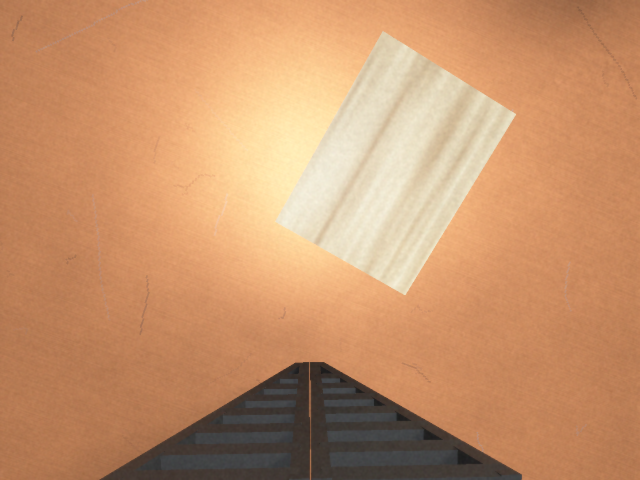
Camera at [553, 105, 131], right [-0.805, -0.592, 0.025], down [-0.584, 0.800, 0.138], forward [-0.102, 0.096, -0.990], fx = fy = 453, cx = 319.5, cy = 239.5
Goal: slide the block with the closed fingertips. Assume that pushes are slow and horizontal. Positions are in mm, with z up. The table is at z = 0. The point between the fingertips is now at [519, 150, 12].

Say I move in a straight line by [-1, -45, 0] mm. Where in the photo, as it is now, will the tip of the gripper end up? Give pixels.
[410, 254]

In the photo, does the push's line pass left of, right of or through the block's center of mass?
Right of it

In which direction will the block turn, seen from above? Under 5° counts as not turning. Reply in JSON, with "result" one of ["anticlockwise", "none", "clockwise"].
{"result": "anticlockwise"}
